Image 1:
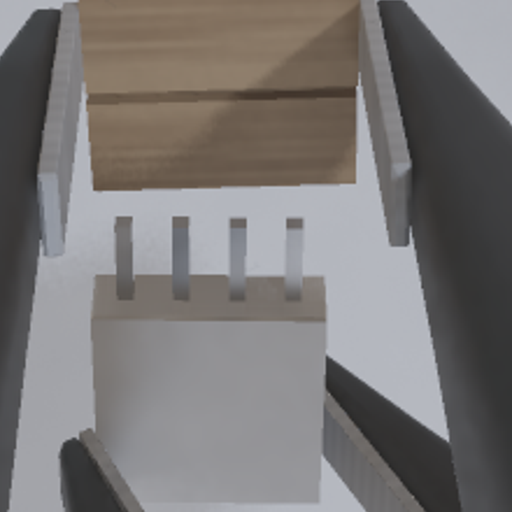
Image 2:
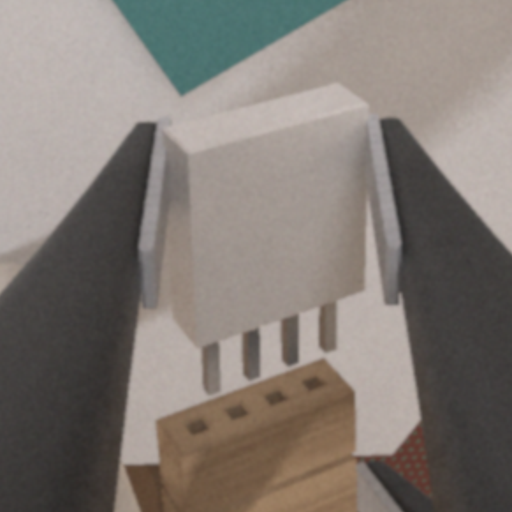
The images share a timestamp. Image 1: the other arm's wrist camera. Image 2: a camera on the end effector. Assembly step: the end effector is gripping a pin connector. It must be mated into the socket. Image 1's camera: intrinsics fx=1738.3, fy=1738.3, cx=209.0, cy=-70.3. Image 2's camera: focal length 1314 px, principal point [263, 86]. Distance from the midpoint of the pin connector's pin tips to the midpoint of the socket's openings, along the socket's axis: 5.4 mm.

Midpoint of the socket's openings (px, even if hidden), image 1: [223, 163]
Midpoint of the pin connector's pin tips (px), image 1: [209, 222]
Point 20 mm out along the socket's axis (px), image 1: [228, 332]
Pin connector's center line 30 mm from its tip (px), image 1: [209, 462]
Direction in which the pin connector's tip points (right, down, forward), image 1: [0.00, -0.86, -0.50]
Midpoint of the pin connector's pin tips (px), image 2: [271, 368]
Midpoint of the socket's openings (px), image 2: [256, 402]
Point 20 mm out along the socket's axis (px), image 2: [248, 258]
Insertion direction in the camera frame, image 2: [0.04, 0.90, 0.44]
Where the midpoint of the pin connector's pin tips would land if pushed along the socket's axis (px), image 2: [272, 405]
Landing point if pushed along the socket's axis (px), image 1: [207, 174]
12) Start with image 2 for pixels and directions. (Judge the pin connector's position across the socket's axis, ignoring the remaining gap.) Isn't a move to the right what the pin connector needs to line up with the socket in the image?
No
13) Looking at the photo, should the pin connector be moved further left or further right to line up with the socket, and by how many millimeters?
Further left, 1.9 mm
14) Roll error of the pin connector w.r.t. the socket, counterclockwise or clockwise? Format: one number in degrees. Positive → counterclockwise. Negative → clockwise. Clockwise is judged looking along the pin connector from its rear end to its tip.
1
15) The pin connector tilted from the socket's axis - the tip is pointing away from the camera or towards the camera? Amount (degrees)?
0°
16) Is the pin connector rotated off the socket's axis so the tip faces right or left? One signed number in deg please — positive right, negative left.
-2
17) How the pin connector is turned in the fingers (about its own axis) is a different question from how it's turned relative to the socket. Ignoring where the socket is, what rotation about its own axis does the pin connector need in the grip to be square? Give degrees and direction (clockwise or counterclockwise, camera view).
29° clockwise
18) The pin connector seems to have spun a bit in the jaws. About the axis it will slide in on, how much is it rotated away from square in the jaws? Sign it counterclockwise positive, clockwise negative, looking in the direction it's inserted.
29°
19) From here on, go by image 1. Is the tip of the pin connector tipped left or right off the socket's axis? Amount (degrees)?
Right, 2°
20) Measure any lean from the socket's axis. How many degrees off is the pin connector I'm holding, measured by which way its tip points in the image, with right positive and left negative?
2°
